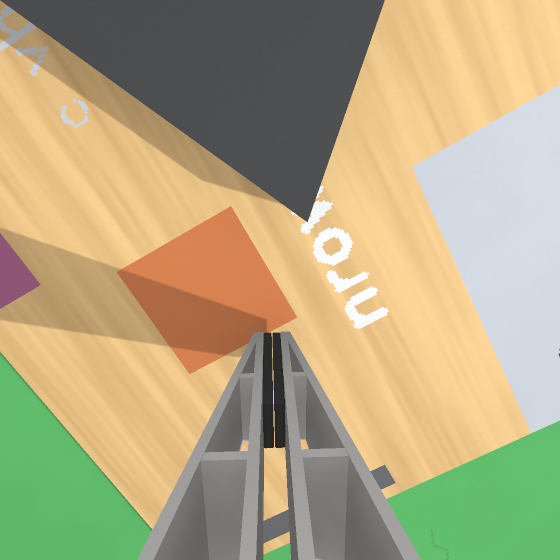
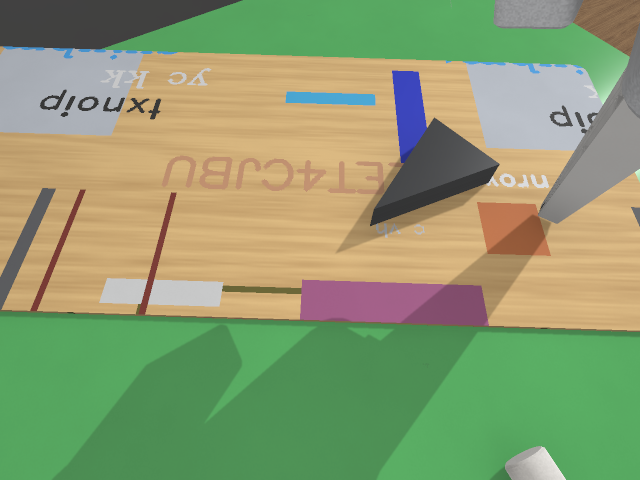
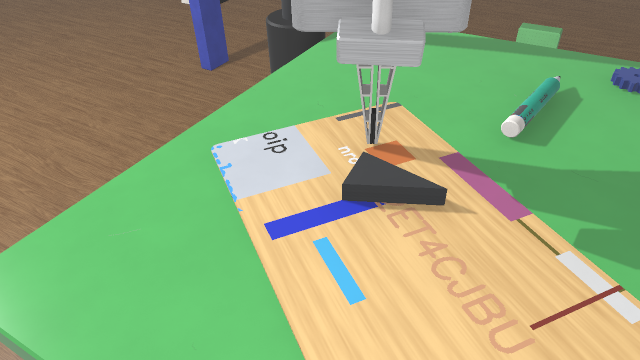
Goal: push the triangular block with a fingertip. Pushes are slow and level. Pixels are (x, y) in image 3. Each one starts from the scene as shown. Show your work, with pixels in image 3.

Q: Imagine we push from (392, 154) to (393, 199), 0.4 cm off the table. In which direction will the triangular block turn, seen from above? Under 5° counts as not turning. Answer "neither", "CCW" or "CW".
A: Center of mass: (382, 182)
Looking along the push, its line passes 0.9 cm left of the center of mass.
Pushing on the left turns it clockwise.
Answer: CW

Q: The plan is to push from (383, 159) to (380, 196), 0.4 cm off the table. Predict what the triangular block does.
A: Center of mass: (382, 182)
Looking along the push, its line passes 0.1 cm right of the center of mass.
The fingertip meets that side 32° from head-on, so it slides along it, and the force ends up right of the center of mass.
That turns it counterclockwise.
Answer: It slides, and turns counterclockwise by about 40° (seen from above).

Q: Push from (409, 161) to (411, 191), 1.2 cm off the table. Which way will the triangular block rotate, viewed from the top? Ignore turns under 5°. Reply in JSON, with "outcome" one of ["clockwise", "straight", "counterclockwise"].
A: Center of mass: (382, 182)
Looking along the push, its line passes 2.3 cm left of the center of mass.
Pushing on the left turns it clockwise.
Answer: {"outcome": "clockwise"}
